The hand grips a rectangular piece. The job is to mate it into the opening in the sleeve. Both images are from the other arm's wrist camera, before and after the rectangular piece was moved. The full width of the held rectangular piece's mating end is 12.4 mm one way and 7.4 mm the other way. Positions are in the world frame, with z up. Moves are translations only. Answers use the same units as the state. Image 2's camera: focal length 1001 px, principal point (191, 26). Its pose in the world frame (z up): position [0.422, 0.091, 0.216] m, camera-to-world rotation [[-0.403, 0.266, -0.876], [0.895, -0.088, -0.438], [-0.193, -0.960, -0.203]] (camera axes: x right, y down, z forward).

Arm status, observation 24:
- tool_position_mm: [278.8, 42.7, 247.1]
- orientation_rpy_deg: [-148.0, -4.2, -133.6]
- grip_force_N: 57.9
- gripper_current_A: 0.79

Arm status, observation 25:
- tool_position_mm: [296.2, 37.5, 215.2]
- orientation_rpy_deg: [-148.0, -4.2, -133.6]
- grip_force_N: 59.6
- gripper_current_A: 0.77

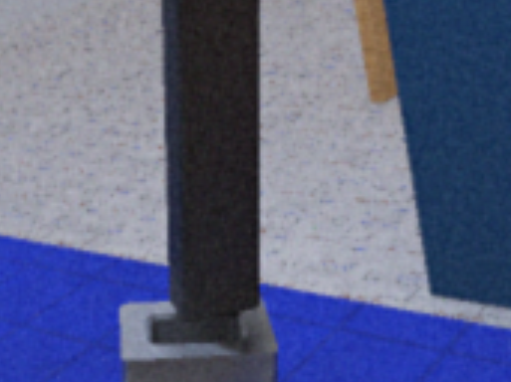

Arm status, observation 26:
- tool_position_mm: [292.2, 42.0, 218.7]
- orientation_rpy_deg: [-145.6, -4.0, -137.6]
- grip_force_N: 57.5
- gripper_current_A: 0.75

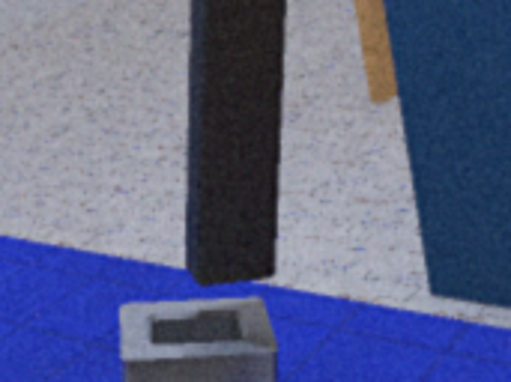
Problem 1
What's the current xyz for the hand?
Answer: [292.2, 42.0, 218.7]
